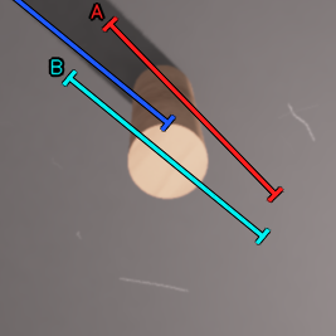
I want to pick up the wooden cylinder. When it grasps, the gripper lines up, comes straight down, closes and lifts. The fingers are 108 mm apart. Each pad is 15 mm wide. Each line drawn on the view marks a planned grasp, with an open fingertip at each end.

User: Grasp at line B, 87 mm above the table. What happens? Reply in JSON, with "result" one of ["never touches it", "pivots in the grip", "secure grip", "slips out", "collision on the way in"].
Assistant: {"result": "secure grip"}
